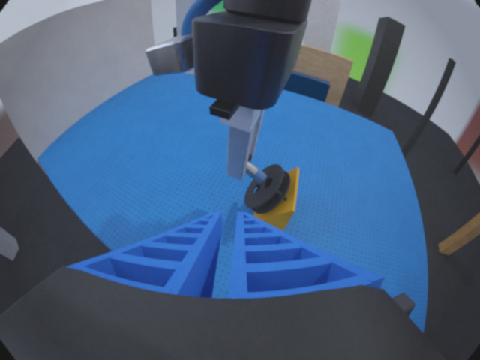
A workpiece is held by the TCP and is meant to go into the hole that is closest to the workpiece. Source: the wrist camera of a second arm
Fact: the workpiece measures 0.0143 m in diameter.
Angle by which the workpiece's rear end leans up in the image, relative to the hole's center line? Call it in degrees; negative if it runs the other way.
-3
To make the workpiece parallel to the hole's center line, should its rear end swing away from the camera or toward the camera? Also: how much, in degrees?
Toward, 4 degrees
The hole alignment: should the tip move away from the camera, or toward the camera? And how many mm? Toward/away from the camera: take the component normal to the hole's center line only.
Can't tell exactly from this view: somewhere between 2 mm toward and 10 mm away. A closer look or another angle would help.
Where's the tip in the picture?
(263, 179)
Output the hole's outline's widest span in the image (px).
13 px
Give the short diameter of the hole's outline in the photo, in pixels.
6 px
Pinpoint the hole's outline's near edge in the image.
(270, 185)
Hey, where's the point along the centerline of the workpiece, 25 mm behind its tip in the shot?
(247, 167)
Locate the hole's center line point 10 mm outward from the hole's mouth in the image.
(262, 178)
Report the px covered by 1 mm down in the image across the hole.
0.8
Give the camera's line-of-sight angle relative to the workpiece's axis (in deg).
68 degrees
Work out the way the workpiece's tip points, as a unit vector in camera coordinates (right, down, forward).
[0.78, 0.56, 0.27]
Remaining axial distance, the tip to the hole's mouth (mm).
9 mm
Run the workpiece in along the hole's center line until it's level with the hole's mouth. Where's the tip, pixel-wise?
(267, 183)
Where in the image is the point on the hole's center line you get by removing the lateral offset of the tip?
(262, 179)
